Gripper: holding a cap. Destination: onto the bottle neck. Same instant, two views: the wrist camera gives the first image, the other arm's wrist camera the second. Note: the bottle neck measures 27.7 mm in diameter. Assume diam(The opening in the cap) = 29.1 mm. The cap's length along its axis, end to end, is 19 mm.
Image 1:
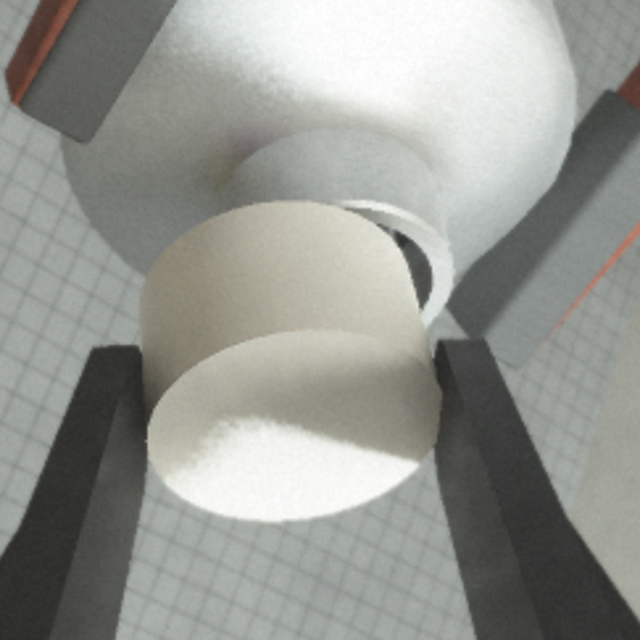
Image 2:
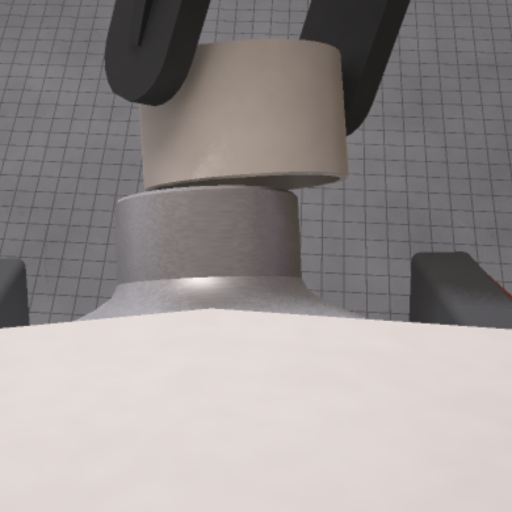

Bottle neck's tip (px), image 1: (337, 289)
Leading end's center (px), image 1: (275, 303)
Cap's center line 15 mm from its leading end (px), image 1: (291, 402)
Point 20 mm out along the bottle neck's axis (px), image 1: (354, 425)
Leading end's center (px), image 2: (246, 186)
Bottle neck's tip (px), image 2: (205, 199)
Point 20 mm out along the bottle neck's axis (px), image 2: (200, 70)
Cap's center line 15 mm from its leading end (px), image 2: (239, 90)
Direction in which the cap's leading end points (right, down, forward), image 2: [0.06, 1.00, -0.03]
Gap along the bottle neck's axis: 0.23 cm
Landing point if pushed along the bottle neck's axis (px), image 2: (246, 200)
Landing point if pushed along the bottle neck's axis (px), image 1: (274, 289)
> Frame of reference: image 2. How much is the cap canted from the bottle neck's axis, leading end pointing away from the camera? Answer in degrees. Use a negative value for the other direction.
3
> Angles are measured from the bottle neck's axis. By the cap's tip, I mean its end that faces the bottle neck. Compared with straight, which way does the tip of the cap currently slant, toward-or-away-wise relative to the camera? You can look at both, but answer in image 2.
Away from the camera
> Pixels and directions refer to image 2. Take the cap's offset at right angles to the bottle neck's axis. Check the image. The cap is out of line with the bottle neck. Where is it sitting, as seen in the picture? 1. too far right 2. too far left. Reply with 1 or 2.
1
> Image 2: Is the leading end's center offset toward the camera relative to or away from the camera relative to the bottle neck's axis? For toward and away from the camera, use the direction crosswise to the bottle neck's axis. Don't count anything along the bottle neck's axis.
Away
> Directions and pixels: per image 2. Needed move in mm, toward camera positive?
4.1 mm
